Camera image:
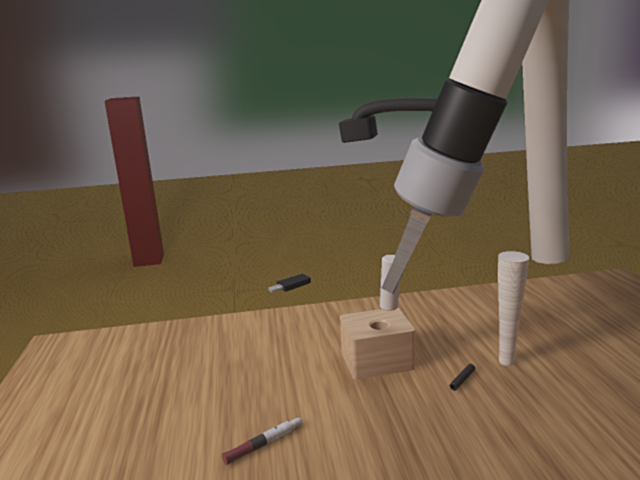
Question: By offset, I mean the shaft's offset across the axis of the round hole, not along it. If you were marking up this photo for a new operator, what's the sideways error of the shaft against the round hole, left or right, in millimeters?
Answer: Right, 11.8 mm
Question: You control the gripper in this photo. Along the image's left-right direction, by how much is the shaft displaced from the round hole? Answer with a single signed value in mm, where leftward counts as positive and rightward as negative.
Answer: -11.8 mm
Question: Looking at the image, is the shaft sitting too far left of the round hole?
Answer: No
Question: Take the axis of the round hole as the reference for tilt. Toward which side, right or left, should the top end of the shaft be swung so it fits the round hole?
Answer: left
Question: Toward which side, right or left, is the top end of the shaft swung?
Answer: right
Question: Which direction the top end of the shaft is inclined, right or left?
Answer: It is inclined to the right.
